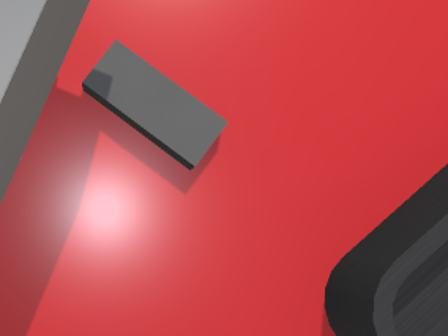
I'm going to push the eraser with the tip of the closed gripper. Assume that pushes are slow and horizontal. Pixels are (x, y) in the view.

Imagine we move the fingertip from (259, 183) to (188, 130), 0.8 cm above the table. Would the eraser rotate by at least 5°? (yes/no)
no
